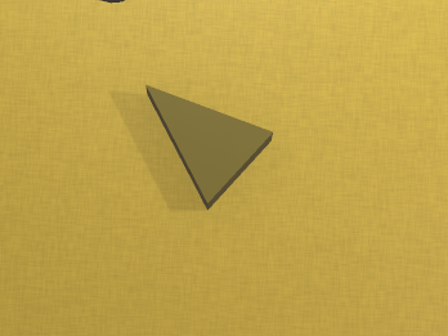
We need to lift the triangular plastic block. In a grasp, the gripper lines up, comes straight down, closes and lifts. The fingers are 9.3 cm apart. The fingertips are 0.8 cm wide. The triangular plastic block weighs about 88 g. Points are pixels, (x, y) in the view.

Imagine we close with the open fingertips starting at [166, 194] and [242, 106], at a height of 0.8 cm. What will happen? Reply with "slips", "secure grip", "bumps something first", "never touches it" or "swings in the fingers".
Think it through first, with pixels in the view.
Way in: clear.
The fingers overlap it by 1.8 cm from their tips.
Width at the pads: 5.3 cm
Once gripped, the pads press on it about 20° from head-on.
Weight: about 88 g
Center of mass: [208, 144], 0.0 cm horizontally from the middle of where it's gripped
The pads can hold that.
Answer: secure grip
